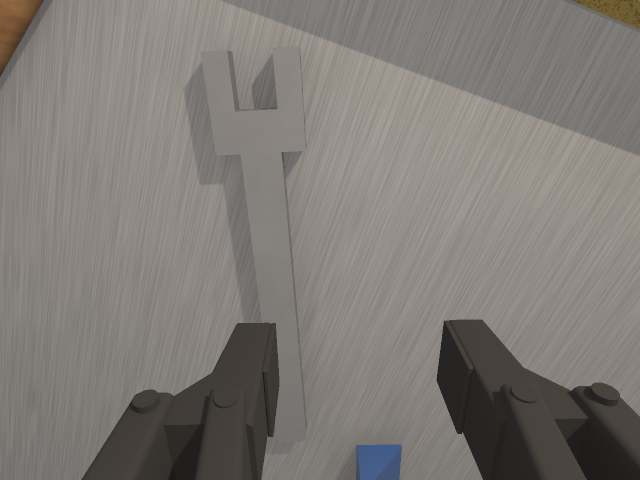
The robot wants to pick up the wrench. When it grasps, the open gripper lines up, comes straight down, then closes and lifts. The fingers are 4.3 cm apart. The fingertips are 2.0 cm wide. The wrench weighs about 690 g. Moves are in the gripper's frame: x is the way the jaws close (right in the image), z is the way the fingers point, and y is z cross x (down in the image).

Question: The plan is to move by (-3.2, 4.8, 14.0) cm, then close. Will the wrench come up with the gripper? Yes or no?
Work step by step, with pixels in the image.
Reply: Open fingertips: (252, 273) and (319, 272)
Their height above the table: 0.5 cm
Way in: clear.
The fingers overlap it by 0.8 cm from their tips.
Width at the pads: 2.2 cm
Once gripped, the pads press on it head-on.
Weight: about 690 g
Center of mass: (274, 263), 0.8 cm horizontally from the middle of where it's gripped
The pads can hold that.
Answer: Yes

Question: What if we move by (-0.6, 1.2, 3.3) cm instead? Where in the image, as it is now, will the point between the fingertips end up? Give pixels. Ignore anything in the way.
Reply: (331, 320)
